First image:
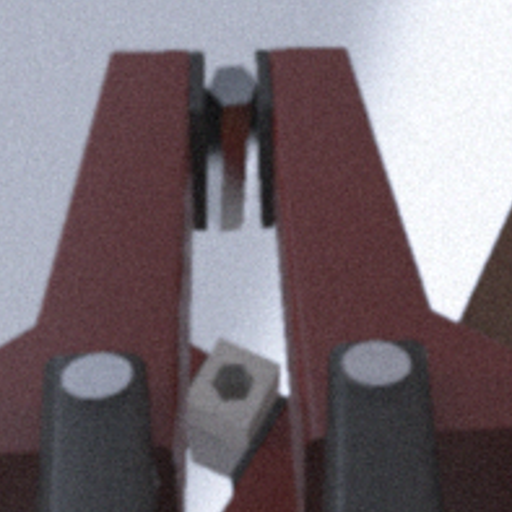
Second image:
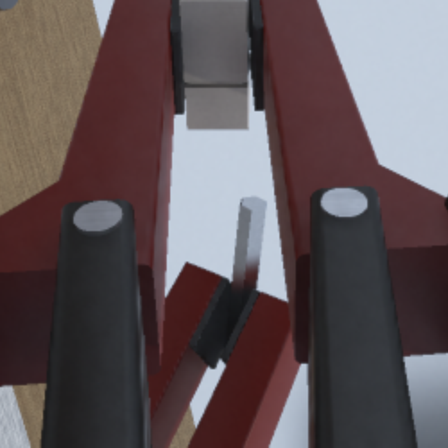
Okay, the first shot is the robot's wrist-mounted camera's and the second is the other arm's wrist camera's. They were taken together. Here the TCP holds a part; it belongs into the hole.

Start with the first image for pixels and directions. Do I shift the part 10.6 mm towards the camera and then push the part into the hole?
No. Swing the part's rear end 10° away from the camera, pivoting on its leading end. Turn it 7° clockwise, as seen from its rear end. Then make that move, and guide it straight in.
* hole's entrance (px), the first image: (233, 382)
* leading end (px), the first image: (228, 213)
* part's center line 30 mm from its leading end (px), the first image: (232, 105)
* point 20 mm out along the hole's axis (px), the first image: (230, 315)
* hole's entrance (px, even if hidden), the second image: (219, 111)
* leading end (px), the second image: (253, 202)
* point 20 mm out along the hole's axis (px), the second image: (223, 205)
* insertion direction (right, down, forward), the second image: [0.02, -0.88, -0.47]
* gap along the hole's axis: 27.3 mm
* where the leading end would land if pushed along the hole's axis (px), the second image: (251, 80)
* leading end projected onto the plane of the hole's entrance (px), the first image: (232, 313)

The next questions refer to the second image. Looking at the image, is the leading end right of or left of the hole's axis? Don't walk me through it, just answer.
right

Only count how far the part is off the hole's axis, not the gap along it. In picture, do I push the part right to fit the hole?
No
